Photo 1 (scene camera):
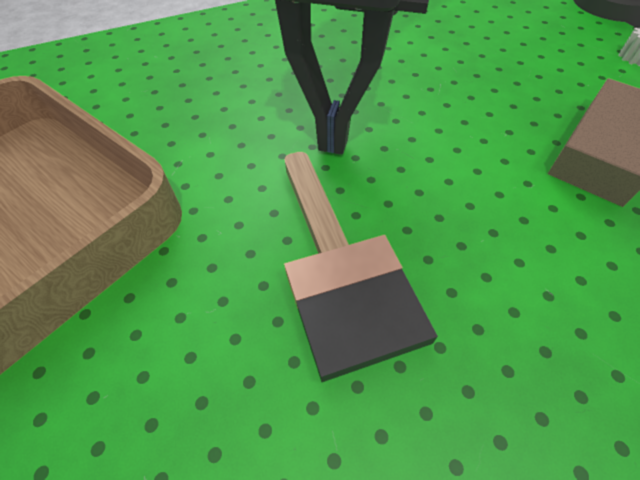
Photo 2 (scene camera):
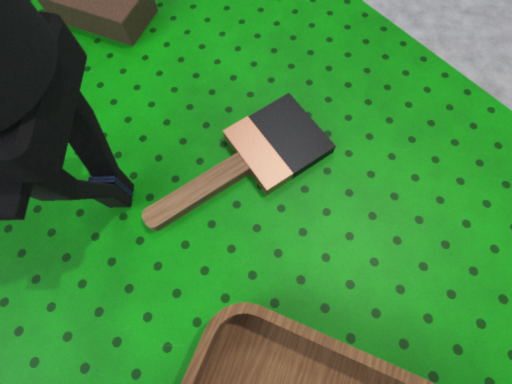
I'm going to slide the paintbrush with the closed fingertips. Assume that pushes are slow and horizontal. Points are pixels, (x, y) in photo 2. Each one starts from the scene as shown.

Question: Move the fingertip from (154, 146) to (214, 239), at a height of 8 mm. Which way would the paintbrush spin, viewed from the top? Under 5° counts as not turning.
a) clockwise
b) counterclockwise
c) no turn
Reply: b

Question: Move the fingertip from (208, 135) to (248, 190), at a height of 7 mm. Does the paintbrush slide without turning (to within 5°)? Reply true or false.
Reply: false

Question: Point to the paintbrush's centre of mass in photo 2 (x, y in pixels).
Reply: (253, 157)

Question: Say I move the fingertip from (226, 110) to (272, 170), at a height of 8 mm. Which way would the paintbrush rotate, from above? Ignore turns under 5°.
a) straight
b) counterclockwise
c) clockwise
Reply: c

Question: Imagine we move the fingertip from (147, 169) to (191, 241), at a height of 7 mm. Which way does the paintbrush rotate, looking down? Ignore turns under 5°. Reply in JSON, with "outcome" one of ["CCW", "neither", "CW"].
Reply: {"outcome": "CCW"}

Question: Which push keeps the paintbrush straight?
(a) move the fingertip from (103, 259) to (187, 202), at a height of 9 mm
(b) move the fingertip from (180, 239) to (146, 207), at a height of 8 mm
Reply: (a)
